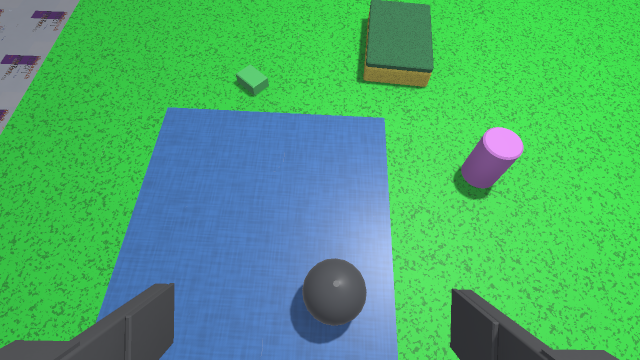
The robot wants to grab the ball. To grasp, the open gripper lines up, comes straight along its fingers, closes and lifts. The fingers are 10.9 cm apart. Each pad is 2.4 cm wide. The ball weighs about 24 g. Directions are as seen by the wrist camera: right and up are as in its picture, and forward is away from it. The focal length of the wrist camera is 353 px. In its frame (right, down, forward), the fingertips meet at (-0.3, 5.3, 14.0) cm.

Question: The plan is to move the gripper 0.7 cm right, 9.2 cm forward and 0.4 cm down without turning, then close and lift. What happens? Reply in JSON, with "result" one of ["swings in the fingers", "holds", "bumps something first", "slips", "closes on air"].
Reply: {"result": "holds"}

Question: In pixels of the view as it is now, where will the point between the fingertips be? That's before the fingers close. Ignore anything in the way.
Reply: (327, 267)

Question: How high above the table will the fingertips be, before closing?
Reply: 3.1 cm
